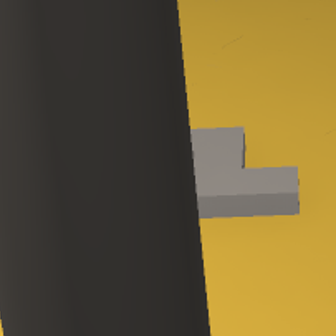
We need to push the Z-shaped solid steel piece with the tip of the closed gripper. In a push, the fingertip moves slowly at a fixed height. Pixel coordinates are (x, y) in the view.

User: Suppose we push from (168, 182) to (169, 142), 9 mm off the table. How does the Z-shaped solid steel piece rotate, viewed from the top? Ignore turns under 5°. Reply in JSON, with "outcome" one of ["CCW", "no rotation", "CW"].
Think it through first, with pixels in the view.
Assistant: In the view, it goes mostly up.
The center of mass is at (218, 170).
The push's line passes left of the center of mass.
Pushing up, left of the center of mass, turns it clockwise.
Answer: {"outcome": "CW"}
